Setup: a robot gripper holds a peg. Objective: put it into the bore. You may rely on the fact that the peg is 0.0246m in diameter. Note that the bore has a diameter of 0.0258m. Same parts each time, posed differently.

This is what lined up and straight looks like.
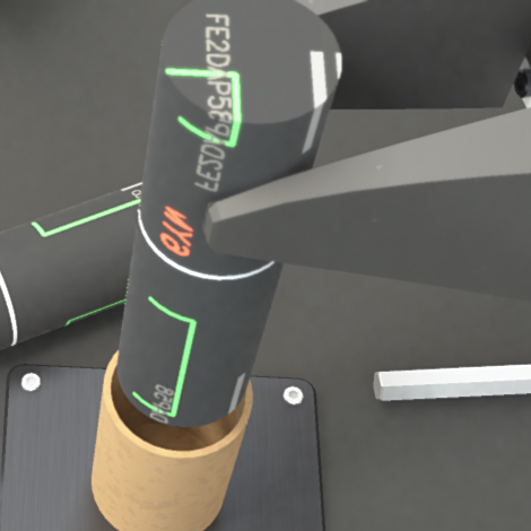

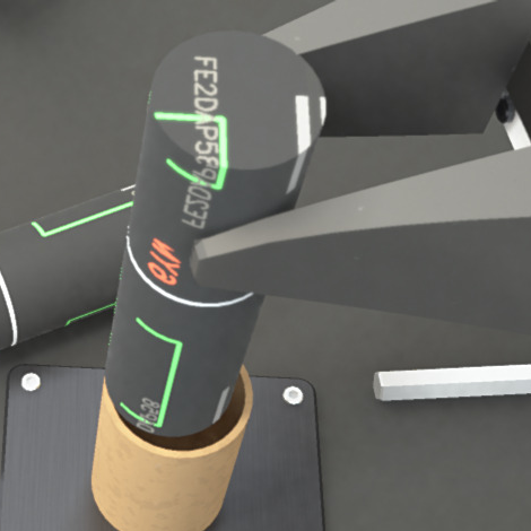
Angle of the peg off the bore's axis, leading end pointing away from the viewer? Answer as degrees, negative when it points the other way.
2
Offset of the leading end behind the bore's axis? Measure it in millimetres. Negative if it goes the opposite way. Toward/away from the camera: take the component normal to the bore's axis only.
1.8
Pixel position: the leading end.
[169, 378]
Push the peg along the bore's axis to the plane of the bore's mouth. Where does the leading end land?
[168, 380]
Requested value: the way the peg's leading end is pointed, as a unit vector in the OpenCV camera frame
[-0.03, 0.50, 0.86]

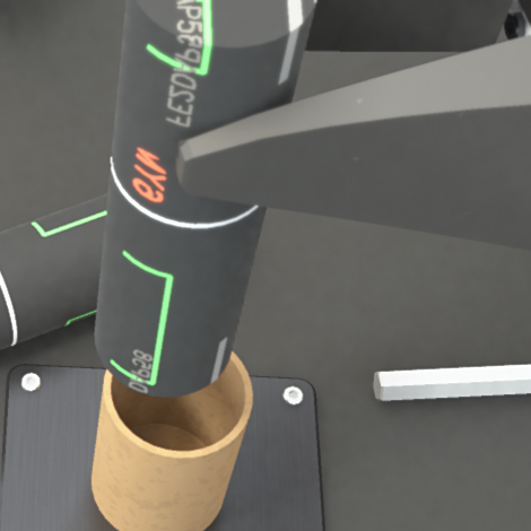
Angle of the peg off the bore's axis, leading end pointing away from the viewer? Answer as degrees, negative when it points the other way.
-2
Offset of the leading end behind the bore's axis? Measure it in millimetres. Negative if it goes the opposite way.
-2.2
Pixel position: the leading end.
[163, 337]
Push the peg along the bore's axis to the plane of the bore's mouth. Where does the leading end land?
[152, 395]
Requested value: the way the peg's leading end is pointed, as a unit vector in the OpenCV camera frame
[-0.01, 0.56, 0.83]

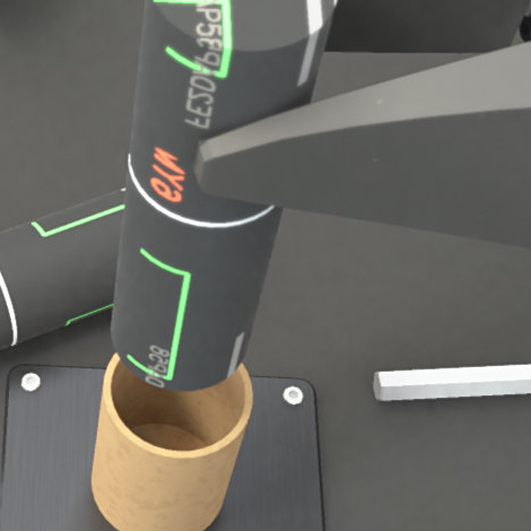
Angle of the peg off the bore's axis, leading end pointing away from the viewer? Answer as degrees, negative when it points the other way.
0
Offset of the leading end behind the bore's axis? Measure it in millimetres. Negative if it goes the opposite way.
-0.5
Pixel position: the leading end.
[179, 331]
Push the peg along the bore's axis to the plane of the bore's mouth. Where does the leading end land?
[167, 390]
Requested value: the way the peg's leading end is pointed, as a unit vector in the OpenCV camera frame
[0.00, 0.55, 0.84]

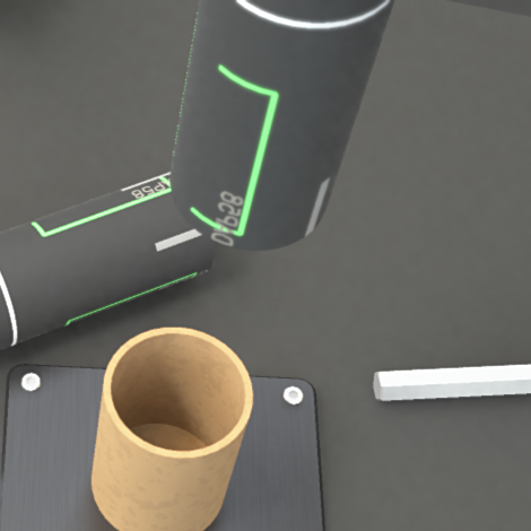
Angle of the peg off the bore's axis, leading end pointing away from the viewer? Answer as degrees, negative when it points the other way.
0
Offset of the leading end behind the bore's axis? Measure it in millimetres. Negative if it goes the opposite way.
1.8
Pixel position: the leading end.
[249, 185]
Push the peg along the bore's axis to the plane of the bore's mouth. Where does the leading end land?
[200, 387]
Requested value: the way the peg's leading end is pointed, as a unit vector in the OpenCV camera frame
[-0.02, 0.53, 0.85]

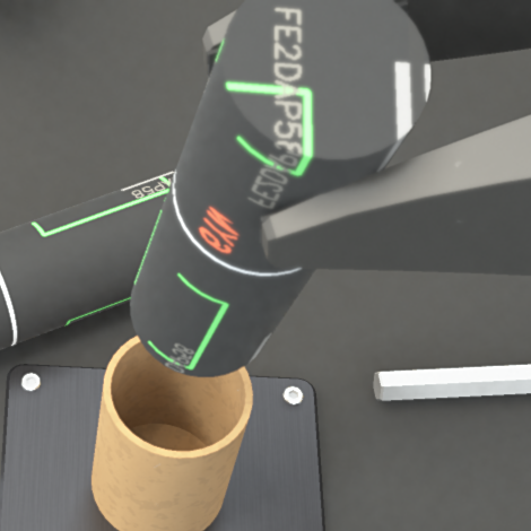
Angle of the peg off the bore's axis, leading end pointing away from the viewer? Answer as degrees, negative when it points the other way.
12
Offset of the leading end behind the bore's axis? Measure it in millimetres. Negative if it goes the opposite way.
-1.9
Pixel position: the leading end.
[201, 308]
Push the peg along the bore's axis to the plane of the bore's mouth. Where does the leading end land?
[181, 400]
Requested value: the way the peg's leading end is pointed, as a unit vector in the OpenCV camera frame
[-0.05, 0.34, 0.94]

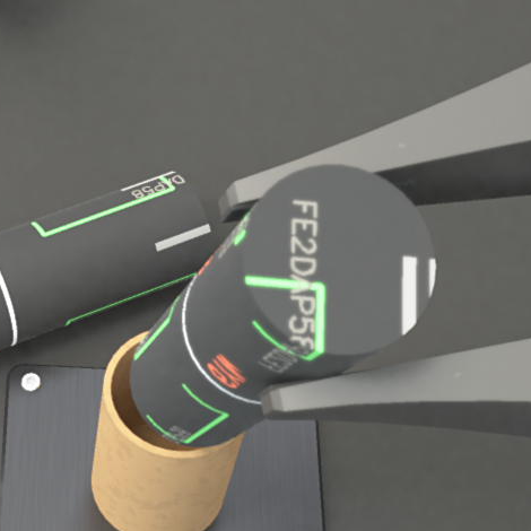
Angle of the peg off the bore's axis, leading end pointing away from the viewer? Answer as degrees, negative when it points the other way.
18
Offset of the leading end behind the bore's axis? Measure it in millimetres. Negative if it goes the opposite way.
-4.7
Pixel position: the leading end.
[197, 380]
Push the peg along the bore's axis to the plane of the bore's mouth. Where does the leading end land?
[188, 415]
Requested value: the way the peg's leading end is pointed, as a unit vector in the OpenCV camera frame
[-0.09, 0.23, 0.97]

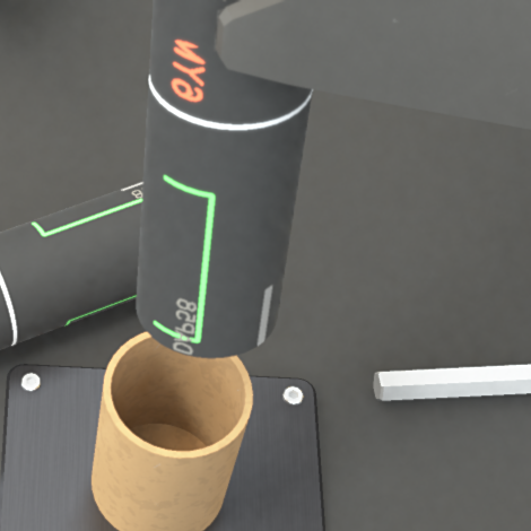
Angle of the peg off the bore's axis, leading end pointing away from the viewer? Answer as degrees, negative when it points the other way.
-12
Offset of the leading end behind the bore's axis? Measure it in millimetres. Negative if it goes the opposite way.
0.8
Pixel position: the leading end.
[206, 307]
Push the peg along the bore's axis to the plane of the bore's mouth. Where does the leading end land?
[187, 389]
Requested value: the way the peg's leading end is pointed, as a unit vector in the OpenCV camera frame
[0.01, 0.71, 0.70]
